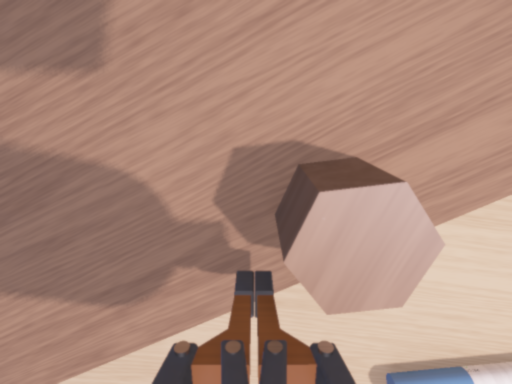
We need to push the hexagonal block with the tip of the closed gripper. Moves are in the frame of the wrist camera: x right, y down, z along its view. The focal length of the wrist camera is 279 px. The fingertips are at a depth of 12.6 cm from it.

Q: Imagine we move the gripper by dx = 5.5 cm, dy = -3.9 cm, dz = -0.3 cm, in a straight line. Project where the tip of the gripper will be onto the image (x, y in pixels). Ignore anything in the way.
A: (378, 196)

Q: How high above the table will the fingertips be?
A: 0.6 cm

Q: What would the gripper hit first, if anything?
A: The hexagonal block
